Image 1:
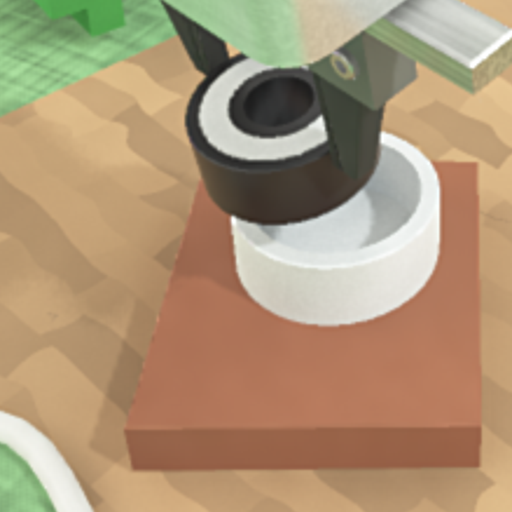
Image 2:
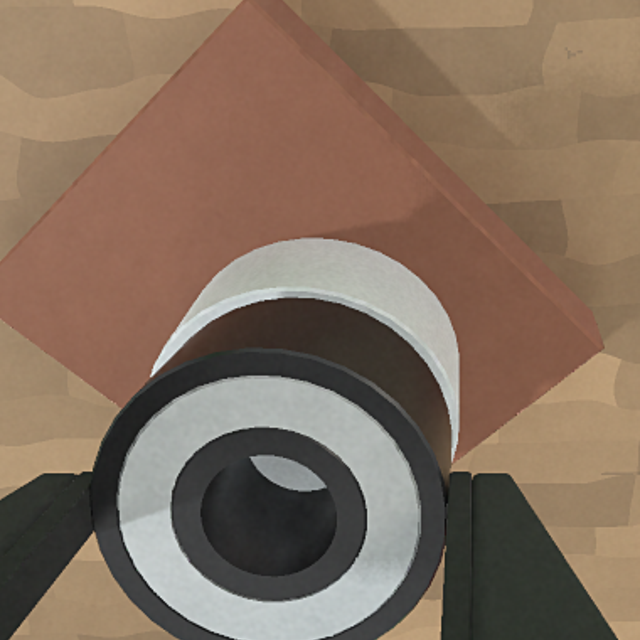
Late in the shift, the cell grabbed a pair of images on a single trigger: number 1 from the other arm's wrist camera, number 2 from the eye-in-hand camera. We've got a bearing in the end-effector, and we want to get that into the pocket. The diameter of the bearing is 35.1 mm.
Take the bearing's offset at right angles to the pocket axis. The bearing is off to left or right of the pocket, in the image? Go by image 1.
Left

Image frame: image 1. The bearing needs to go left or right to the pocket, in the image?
Right

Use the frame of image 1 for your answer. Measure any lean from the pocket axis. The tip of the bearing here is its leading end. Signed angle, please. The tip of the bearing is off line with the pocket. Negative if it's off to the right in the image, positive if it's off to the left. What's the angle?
-6.7°

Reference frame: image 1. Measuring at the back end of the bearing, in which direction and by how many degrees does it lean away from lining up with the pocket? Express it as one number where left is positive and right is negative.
+6.7°

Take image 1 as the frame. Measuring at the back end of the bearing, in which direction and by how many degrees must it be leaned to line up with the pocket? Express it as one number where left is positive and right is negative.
-6.7°

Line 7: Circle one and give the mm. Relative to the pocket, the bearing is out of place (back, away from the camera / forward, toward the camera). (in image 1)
Forward, toward the camera, 2.5 mm

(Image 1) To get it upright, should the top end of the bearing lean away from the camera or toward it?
away

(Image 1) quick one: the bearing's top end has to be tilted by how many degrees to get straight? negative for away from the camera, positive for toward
-6.5°
